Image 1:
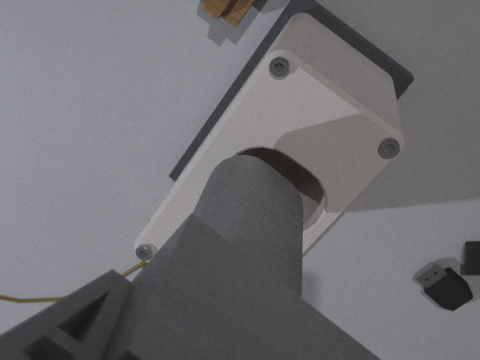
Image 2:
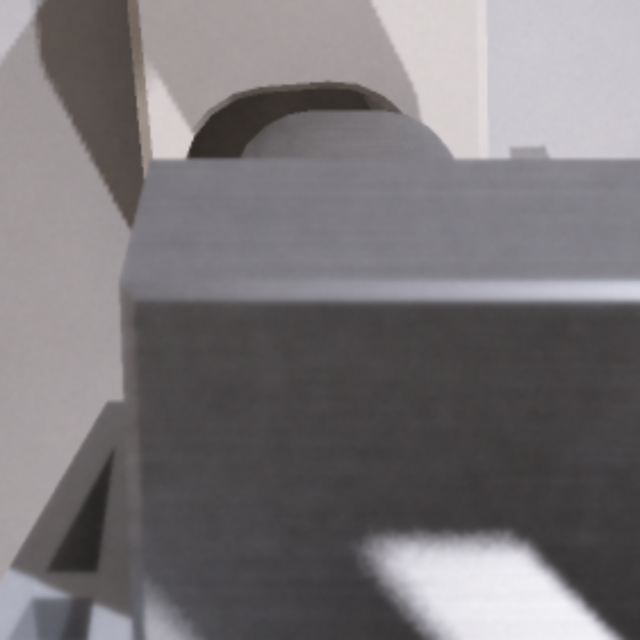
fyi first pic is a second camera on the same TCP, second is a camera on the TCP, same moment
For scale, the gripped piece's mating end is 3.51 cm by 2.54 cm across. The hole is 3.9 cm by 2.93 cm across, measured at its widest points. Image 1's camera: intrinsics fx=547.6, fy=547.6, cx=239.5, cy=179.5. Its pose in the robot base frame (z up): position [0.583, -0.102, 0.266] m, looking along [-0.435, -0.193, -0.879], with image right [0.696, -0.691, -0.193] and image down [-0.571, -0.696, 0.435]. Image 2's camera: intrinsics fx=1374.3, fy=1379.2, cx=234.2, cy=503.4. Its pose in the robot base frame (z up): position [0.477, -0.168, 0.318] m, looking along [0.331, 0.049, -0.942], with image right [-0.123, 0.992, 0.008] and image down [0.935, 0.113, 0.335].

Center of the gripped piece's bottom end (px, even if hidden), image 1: (255, 197)
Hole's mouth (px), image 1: (273, 193)
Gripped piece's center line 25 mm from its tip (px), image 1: (248, 229)
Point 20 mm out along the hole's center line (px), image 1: (265, 220)
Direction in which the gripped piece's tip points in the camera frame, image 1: [0.11, -0.36, 0.93]
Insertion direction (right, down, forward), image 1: [0.19, -0.44, 0.88]
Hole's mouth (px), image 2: (300, 184)
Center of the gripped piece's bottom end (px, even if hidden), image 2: (344, 193)
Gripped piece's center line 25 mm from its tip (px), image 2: (356, 236)
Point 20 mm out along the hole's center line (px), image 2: (308, 199)
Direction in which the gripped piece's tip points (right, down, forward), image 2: [0.00, -0.44, 0.90]
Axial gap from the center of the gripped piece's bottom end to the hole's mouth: 1.15 cm
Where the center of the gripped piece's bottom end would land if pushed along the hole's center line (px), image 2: (338, 184)
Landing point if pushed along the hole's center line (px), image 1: (260, 183)
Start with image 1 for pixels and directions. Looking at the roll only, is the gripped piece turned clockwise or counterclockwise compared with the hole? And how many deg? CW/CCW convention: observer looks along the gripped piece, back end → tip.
Clockwise, 4 degrees
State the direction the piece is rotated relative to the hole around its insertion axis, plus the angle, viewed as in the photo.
clockwise, 4°
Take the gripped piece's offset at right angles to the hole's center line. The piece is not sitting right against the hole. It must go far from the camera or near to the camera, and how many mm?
Far from the camera, by 2.4 mm.
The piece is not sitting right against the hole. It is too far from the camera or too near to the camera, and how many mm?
Too near to the camera, by 2.4 mm.
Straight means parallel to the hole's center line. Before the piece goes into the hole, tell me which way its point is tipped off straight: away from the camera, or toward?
Away
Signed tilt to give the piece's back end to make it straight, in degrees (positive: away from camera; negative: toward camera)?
+6°
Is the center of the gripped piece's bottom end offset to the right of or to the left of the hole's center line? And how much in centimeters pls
Left, 0.56 cm
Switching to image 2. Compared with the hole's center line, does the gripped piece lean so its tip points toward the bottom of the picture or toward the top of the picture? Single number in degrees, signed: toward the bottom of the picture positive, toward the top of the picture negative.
-7
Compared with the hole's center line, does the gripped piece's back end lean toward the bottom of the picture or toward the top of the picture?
Down
